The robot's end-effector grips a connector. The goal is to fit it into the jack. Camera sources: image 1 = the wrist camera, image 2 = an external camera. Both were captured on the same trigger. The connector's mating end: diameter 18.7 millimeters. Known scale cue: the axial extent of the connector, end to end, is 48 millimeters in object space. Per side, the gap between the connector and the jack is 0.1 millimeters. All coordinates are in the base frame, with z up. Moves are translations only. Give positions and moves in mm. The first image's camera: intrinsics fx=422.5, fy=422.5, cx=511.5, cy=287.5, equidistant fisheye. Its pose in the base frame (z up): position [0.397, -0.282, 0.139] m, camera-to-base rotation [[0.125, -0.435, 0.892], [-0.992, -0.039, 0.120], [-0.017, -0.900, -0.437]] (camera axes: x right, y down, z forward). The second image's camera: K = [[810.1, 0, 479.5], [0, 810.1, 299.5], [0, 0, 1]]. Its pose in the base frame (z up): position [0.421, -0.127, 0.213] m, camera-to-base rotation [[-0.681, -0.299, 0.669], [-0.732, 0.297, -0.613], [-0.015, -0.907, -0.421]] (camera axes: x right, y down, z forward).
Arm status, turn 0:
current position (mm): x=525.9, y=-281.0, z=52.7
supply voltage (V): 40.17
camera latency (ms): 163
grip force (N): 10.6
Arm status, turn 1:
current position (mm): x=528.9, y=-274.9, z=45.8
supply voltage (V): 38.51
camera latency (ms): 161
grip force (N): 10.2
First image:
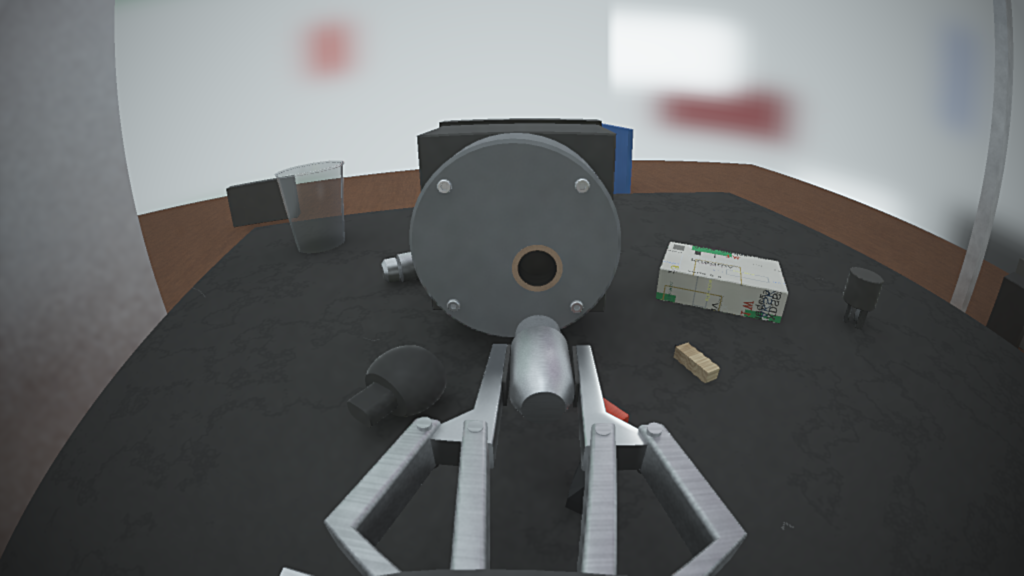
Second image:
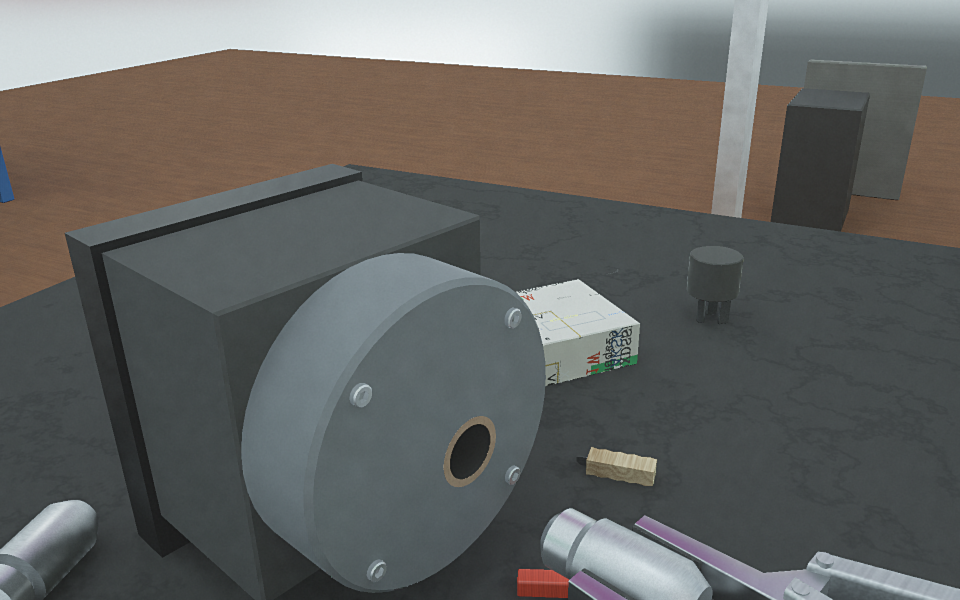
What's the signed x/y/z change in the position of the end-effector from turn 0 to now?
x=3.0, y=6.1, z=-6.9
